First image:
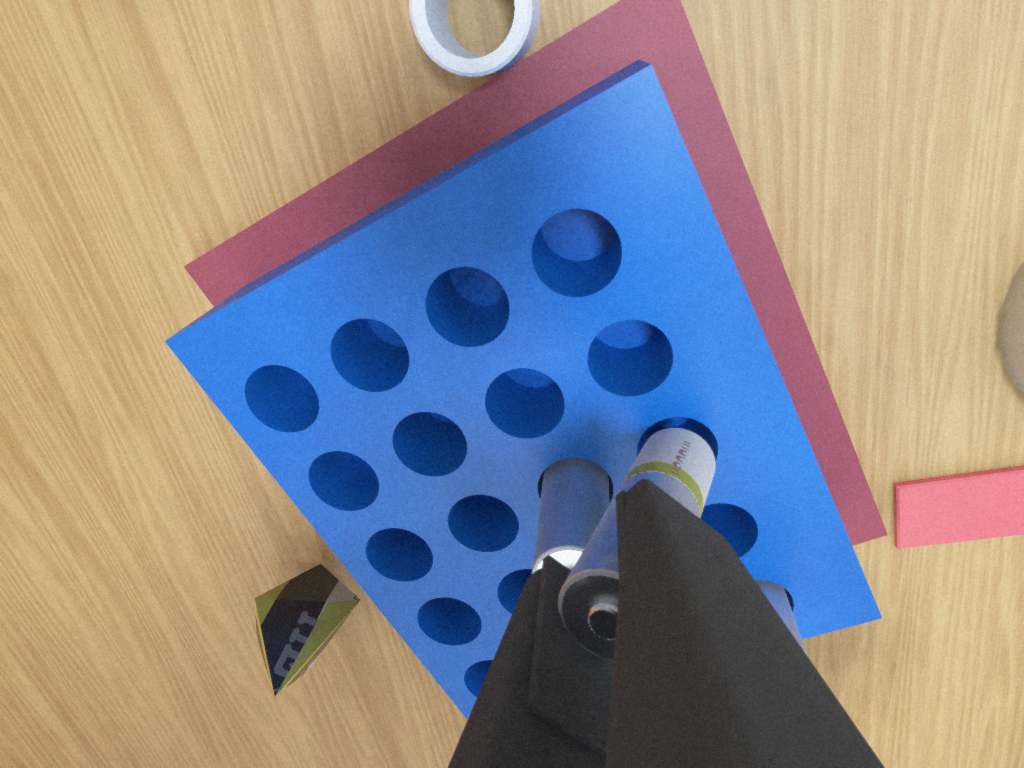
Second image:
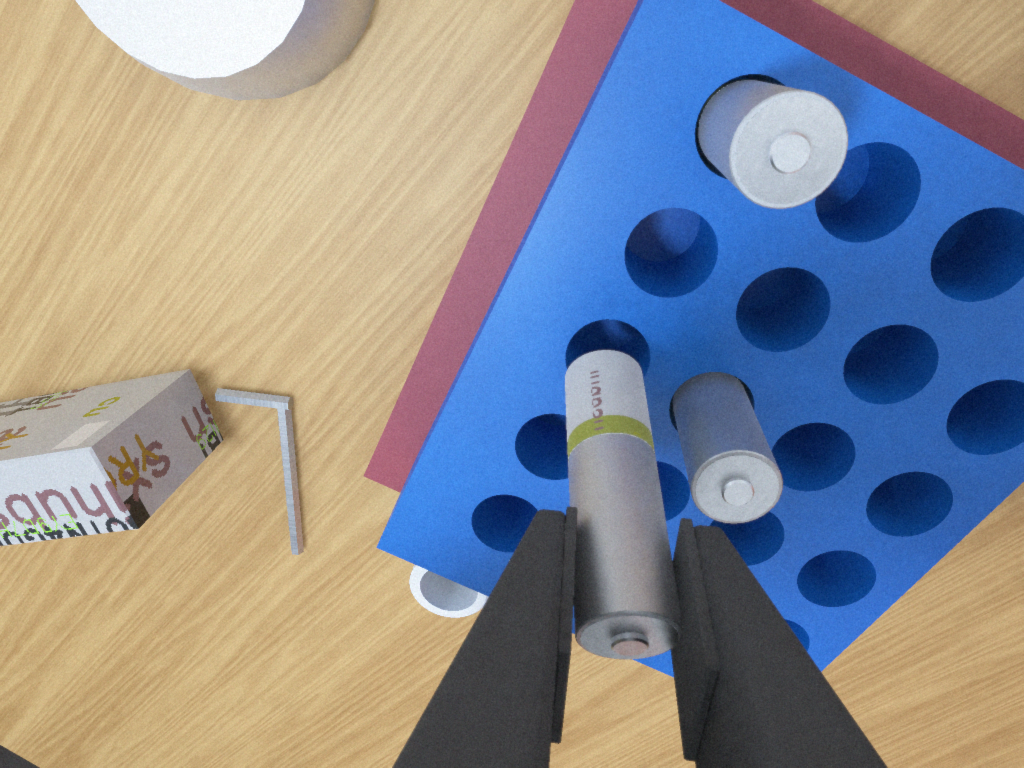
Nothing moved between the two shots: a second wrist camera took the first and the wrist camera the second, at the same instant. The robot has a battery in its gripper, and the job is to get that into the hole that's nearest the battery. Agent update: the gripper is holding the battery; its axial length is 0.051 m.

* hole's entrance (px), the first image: (677, 451)
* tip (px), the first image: (677, 461)
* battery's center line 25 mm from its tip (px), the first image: (650, 524)
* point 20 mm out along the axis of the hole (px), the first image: (689, 512)
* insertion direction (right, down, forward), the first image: [0.11, -0.45, 0.89]
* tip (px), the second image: (603, 377)
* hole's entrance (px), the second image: (607, 358)
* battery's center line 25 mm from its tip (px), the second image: (614, 486)
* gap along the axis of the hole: 5.6 mm
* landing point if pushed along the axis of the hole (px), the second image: (603, 364)
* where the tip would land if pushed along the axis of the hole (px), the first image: (674, 445)
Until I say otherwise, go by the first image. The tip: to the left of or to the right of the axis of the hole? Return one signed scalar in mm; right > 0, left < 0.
-0.2
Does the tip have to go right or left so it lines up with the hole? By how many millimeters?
right, 0.2 mm
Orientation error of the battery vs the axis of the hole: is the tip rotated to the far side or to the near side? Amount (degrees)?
far side, 11°
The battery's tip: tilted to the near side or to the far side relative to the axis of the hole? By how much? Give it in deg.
far side, 11°
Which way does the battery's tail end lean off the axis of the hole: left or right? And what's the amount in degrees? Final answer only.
left, 15°
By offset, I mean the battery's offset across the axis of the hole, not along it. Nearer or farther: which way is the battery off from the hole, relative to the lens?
Nearer
